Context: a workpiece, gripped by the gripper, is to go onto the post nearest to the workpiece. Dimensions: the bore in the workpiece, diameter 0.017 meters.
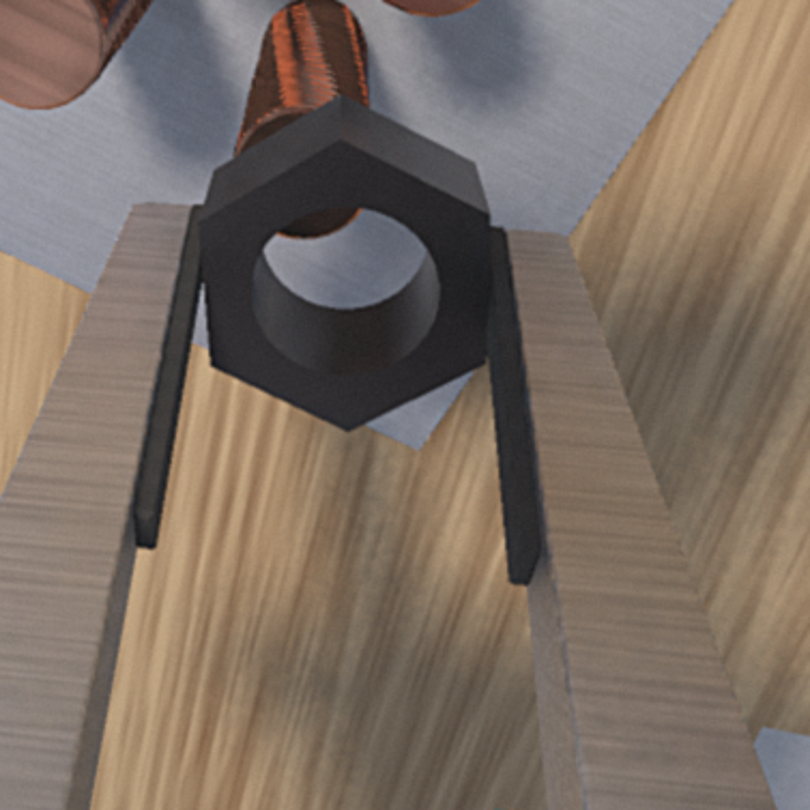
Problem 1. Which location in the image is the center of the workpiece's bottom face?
(344, 233)
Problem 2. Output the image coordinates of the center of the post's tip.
(302, 176)
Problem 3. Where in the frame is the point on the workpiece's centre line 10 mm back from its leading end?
(344, 276)
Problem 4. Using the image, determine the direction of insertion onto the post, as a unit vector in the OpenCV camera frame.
[0.10, -0.40, 0.91]
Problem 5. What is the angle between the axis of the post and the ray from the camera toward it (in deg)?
21°
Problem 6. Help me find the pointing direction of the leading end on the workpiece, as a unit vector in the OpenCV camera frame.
[0.10, -0.40, 0.91]
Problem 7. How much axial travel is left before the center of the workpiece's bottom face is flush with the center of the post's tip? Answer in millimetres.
8.9 mm
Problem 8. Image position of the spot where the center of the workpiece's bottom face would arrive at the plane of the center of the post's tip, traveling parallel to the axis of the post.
(344, 201)
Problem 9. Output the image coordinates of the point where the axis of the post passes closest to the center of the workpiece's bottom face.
(299, 208)
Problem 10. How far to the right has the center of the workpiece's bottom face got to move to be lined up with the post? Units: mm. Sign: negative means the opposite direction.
-4.7
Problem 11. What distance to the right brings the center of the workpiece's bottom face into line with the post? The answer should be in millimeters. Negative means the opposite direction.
-4.7
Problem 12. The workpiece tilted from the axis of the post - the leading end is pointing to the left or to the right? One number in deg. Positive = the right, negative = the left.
0
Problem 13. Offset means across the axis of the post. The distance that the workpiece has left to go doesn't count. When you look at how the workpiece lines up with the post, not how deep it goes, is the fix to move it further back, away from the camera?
No
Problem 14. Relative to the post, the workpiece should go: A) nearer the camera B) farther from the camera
A
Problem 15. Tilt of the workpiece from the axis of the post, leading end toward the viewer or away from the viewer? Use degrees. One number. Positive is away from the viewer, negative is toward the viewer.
0
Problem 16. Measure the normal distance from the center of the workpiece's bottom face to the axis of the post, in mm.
5.4 mm
